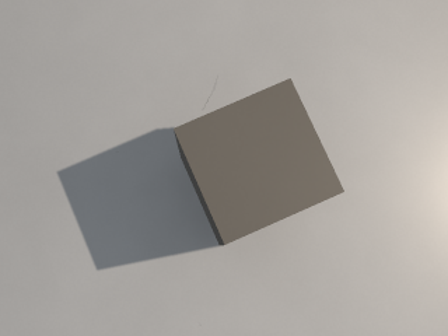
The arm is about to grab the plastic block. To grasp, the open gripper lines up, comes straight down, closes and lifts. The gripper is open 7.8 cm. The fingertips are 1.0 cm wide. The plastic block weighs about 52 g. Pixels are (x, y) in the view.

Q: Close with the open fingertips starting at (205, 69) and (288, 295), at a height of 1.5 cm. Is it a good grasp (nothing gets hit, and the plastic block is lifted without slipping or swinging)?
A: Yes
